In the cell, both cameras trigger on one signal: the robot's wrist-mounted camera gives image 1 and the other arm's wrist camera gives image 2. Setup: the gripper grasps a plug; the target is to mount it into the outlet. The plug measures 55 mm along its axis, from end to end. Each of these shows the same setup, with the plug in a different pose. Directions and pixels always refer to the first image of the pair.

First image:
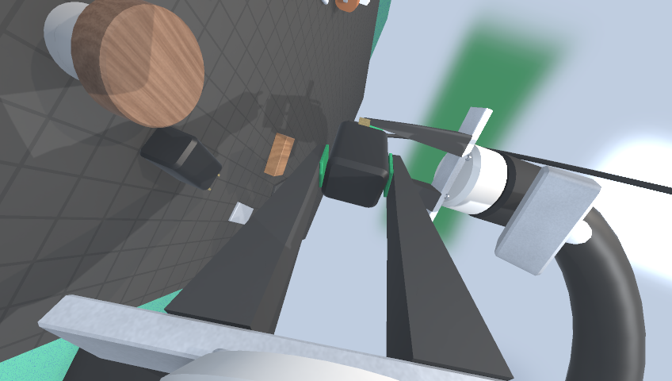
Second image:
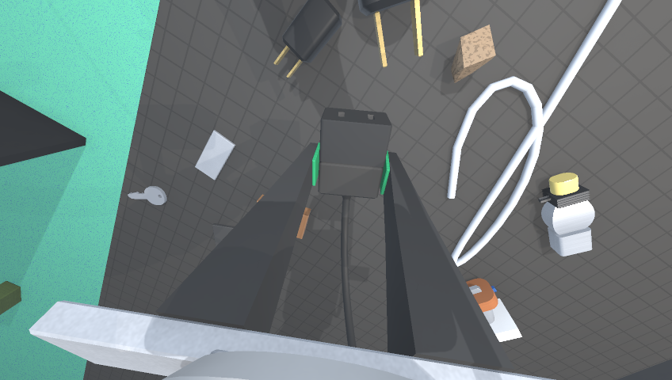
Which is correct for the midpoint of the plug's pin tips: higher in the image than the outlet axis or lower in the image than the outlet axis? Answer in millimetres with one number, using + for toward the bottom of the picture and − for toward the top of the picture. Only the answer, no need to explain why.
-13

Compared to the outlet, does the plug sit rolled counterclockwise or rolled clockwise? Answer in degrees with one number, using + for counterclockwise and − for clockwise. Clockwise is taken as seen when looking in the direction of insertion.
1

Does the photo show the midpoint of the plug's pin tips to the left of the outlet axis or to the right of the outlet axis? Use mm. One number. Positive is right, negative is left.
4

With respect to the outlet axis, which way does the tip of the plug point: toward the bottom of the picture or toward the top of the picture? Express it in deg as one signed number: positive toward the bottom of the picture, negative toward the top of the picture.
-20
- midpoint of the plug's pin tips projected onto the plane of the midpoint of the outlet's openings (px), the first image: [361, 126]
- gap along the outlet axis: 22 mm

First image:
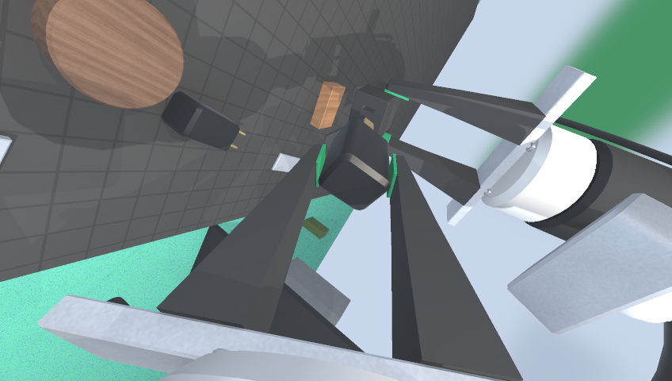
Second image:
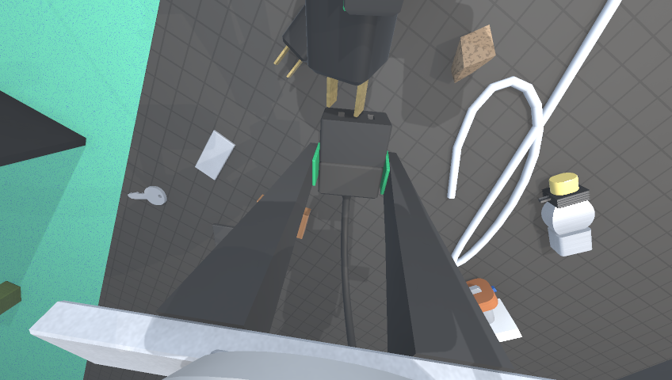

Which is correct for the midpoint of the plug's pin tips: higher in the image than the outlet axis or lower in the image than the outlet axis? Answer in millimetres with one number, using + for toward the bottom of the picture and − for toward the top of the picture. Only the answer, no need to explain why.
5

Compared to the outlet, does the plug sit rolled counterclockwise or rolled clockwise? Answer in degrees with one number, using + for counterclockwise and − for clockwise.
-24

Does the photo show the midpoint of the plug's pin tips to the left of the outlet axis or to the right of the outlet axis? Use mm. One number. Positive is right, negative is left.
-1

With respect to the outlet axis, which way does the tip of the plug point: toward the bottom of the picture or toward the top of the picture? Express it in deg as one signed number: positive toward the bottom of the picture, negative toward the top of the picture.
-4
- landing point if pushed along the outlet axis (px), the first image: [363, 127]
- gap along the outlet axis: 2 mm
